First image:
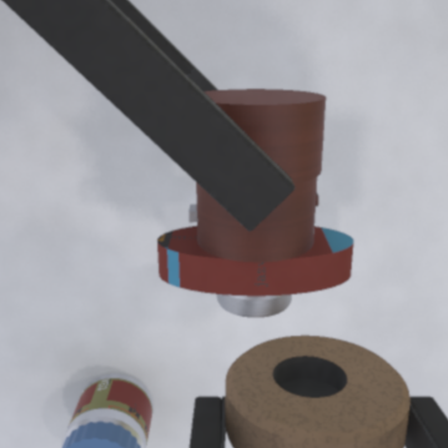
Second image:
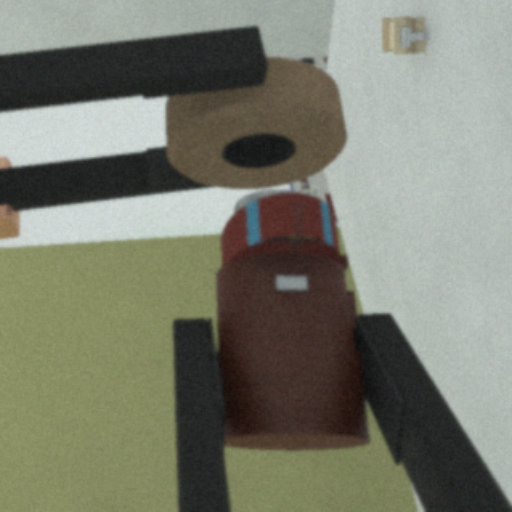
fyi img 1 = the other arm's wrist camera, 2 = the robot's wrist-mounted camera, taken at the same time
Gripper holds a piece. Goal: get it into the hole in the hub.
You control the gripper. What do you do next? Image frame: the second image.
Swing the piece's rear end 2 degrees right, pivoting on its tip. Shift the piece 2.6 mm left and 16.1 mm away from the camera. Then slide it straight in.

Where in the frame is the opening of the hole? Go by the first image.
(309, 375)

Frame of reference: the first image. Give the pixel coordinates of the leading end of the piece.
(254, 300)

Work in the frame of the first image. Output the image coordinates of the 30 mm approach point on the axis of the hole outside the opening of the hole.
(315, 279)

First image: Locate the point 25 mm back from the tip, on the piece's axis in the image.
(255, 213)

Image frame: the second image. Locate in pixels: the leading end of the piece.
(274, 205)

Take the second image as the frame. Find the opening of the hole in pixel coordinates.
(258, 151)

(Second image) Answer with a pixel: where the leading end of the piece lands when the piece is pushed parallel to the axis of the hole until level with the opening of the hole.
(265, 123)

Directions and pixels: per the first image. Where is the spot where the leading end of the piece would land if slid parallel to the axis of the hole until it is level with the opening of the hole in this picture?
(252, 375)

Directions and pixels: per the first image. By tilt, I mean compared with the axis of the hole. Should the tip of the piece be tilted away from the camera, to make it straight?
No

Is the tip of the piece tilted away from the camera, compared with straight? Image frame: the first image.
Yes
